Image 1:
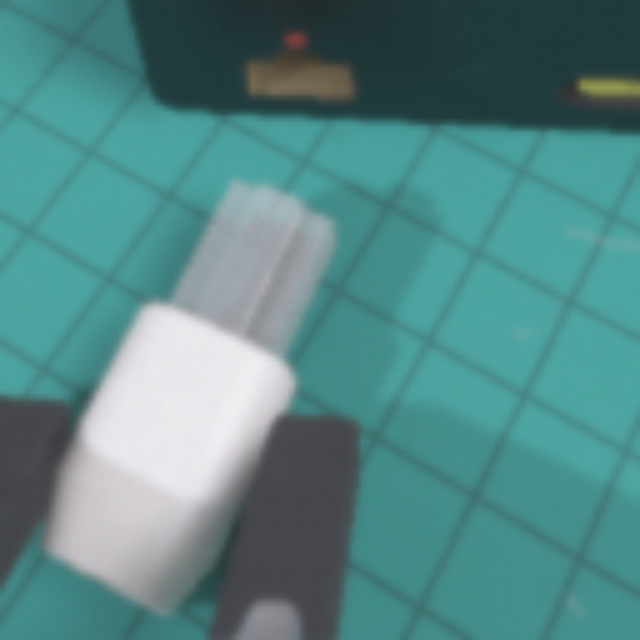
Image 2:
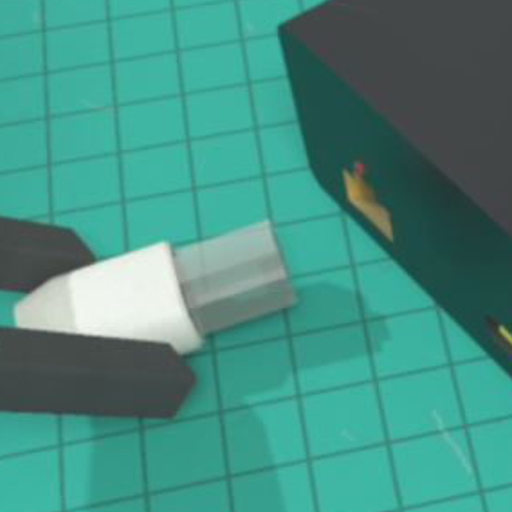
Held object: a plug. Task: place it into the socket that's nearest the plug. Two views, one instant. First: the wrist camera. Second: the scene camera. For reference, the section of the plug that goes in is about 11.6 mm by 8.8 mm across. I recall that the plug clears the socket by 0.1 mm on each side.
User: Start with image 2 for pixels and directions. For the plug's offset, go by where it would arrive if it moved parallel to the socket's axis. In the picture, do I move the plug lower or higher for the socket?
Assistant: Move it higher in the picture.

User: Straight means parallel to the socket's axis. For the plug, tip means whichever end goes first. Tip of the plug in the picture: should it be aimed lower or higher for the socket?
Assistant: higher

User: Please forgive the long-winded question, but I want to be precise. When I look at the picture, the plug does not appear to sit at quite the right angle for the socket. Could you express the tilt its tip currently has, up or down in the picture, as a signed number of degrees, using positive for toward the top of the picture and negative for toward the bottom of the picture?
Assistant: -12°

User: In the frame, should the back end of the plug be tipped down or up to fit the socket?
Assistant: down

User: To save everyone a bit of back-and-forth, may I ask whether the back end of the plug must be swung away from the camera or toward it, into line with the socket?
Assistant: Toward

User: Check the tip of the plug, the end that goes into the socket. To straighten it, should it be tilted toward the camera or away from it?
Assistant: Away from it

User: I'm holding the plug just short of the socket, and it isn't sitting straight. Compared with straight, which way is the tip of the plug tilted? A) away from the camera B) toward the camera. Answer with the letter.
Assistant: B
